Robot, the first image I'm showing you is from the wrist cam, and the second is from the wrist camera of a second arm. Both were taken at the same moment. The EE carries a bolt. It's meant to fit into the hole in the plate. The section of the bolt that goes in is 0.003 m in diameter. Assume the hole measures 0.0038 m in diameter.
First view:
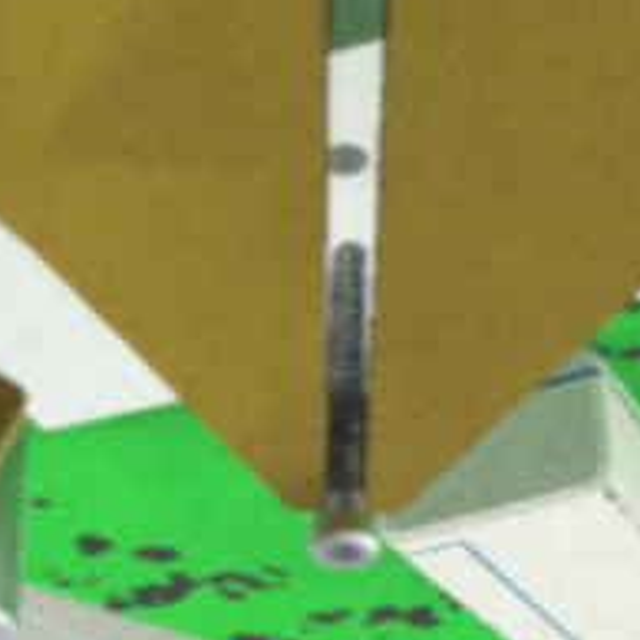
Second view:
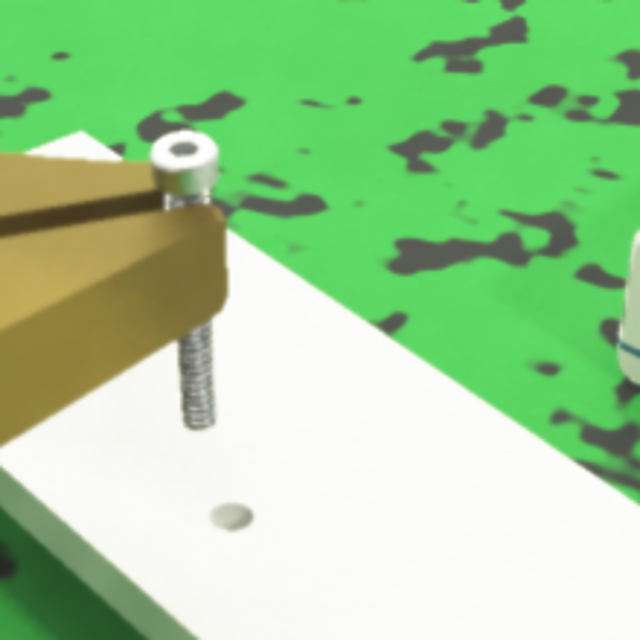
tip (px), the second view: (200, 421)
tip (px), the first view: (351, 252)
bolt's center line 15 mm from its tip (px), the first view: (346, 432)
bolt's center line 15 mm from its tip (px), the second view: (190, 261)
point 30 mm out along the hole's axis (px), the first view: (354, 520)
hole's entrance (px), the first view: (344, 160)
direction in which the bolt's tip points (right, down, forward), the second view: [0.04, 0.69, 0.72]
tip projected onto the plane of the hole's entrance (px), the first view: (347, 138)
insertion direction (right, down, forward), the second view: [0.01, 0.74, 0.68]

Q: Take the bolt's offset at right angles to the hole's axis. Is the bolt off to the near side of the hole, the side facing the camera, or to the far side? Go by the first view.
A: near

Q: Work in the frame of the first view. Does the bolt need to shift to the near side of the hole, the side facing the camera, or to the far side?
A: far
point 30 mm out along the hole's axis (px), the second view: (230, 188)

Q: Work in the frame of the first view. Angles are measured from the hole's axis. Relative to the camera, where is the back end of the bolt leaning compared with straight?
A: Toward the camera

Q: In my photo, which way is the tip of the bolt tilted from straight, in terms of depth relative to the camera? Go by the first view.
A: Away from the camera
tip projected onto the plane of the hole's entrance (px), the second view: (201, 520)

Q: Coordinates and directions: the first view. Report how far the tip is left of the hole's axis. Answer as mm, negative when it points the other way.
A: 0
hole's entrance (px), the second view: (231, 516)

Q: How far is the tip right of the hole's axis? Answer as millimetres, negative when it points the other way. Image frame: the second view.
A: -2
